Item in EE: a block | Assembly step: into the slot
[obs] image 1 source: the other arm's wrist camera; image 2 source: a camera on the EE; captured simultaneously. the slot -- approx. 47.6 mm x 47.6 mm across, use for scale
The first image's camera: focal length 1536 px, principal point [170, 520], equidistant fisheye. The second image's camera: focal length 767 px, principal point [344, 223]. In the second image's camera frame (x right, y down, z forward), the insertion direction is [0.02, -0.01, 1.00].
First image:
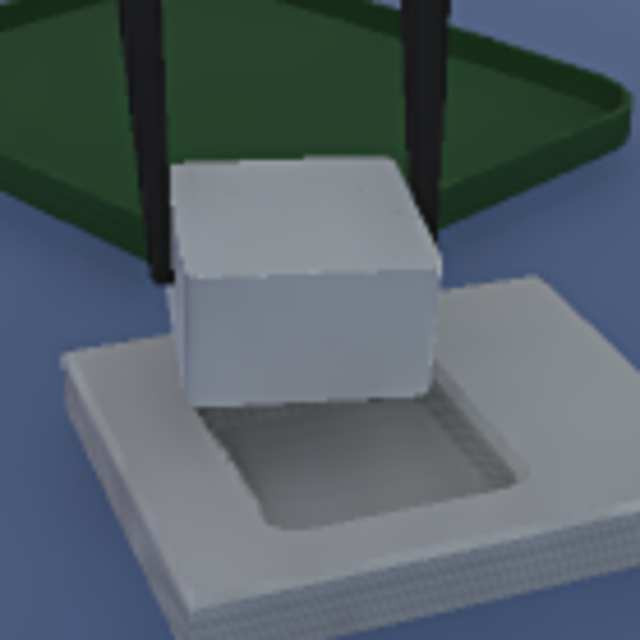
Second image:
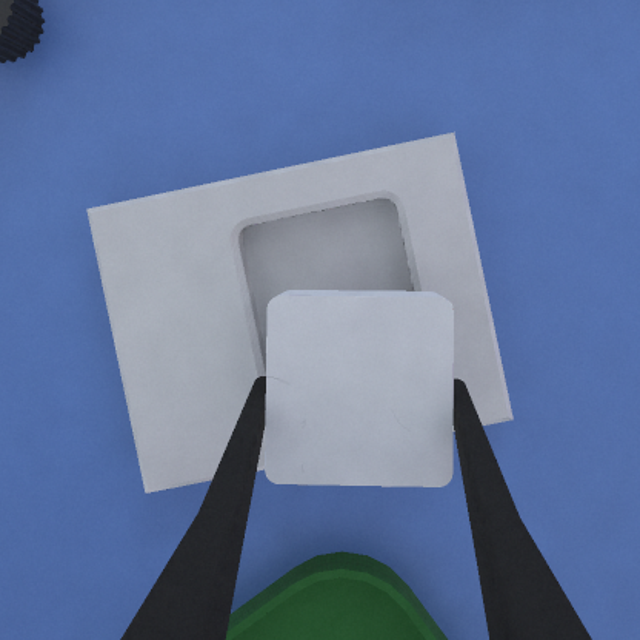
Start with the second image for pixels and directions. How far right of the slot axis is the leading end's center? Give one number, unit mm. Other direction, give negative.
8
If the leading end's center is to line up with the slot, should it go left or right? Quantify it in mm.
Left, 8 mm
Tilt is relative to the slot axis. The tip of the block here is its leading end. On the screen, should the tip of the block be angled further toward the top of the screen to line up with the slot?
Yes
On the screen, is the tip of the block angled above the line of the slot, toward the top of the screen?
No
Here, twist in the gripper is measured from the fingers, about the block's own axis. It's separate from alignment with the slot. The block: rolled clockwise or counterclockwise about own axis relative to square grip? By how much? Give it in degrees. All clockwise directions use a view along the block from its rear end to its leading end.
0.0°
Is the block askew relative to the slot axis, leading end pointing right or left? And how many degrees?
Right, 0.4°
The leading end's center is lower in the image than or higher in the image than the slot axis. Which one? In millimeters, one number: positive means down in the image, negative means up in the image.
22
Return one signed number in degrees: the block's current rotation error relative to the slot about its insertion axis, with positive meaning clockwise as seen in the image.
12.2
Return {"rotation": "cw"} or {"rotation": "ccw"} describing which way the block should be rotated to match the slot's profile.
{"rotation": "ccw"}
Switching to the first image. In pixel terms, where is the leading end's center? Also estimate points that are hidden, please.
[292, 335]
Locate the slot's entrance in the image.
[354, 430]
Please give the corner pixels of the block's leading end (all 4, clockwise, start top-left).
[164, 283], [383, 273], [432, 395], [186, 409]
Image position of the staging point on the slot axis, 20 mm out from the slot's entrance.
[359, 338]
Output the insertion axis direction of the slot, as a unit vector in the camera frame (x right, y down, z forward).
[0.02, 0.80, 0.60]
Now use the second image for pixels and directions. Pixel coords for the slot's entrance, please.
[330, 291]
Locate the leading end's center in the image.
[360, 372]
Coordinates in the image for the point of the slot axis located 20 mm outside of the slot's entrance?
[328, 299]
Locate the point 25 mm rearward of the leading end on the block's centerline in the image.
[359, 388]
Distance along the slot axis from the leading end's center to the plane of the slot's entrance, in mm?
9 mm
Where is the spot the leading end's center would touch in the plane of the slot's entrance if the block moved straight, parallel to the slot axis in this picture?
[360, 366]
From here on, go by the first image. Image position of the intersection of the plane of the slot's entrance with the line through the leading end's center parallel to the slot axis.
[291, 373]
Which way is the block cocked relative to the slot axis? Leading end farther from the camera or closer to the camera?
Farther
